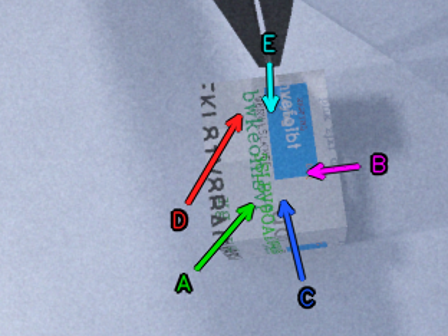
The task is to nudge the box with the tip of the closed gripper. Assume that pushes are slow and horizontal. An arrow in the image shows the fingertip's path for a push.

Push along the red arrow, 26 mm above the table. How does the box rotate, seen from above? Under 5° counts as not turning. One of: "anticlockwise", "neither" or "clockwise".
clockwise

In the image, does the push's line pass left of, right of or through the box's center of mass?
Left of it

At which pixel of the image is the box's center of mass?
(274, 168)
